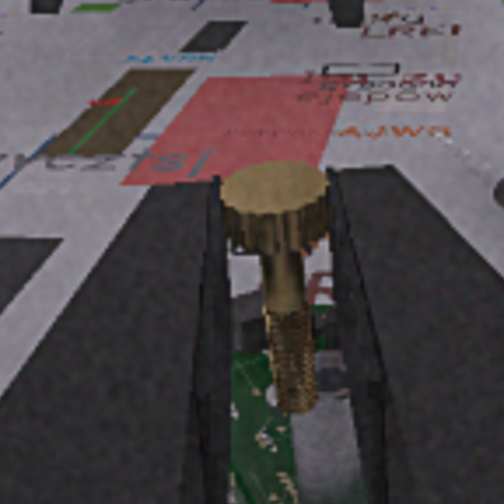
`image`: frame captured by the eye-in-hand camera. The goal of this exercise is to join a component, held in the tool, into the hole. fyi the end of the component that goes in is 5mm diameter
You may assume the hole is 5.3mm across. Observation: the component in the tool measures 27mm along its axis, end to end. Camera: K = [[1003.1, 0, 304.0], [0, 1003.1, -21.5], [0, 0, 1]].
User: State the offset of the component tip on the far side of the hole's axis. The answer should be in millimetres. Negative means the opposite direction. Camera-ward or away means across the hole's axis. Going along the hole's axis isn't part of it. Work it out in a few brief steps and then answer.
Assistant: Bottom at [297, 401], hole at [329, 372]
Gap along the axis ≈ 0.3 mm
Pushed straight in, it lands at [297, 404]
Its miss has a component of 28.6 px closer to the camera
Scale that way ≈ 5.26 px/mm
Offset = 28.6 / 5.26 = 5.4 mm
Answer: -5.4

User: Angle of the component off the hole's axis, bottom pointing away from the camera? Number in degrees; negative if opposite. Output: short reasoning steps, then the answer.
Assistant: Bottom at [297, 401]
20 mm back along its center line: [280, 246]
If it were straight, that would be at [285, 240]
The difference has a component of 5.4 px closer to the camera
At about 4.32 px/mm, that's 5.4 / 4.32 = 1.2 mm
Its upper end leans asin(1.2 / 20) = 3° that way, so its bottom points farther from the camera
Answer: 3

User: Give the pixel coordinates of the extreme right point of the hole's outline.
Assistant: [351, 371]

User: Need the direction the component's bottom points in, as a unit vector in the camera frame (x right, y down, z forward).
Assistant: [0.09, 0.96, 0.28]

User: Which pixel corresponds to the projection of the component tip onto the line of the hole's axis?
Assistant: [328, 370]
